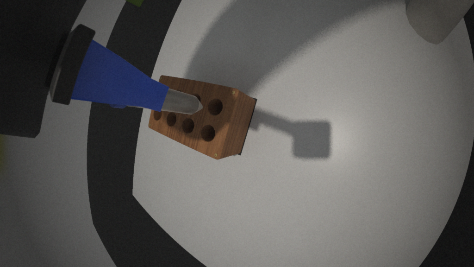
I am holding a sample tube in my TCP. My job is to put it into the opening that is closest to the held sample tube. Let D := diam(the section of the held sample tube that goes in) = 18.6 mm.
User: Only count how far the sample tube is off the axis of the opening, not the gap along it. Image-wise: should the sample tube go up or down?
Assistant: Up
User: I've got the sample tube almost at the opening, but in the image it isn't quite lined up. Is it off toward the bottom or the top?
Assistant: bottom
